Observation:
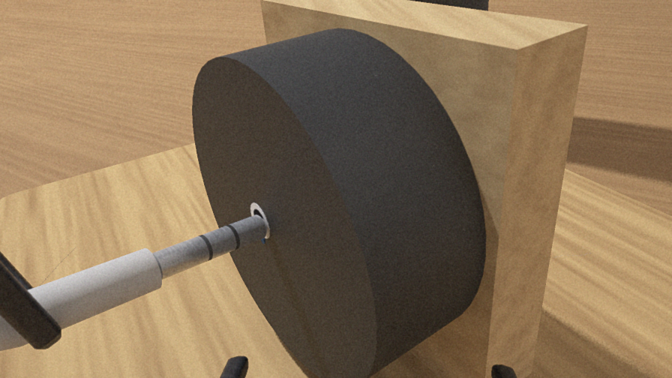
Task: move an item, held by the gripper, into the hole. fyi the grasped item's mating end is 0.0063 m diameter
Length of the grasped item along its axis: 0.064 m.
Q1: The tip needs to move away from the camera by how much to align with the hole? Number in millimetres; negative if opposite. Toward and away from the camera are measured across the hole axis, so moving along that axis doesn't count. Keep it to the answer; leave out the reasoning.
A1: 1.7
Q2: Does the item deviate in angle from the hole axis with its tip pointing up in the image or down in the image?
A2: down
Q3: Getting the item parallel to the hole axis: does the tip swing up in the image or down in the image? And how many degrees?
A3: 2 degrees up
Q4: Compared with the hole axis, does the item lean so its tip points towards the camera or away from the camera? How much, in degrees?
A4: 12 degrees away
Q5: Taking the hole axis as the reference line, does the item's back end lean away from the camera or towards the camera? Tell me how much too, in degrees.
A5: 12 degrees towards
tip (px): (262, 225)
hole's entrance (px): (260, 220)
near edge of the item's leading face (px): (266, 223)
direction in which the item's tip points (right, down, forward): [0.72, -0.26, 0.64]
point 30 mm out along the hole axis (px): (147, 269)
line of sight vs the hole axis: 71 degrees
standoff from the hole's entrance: 0.6 mm
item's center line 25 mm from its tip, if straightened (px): (169, 266)
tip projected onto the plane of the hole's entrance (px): (264, 224)
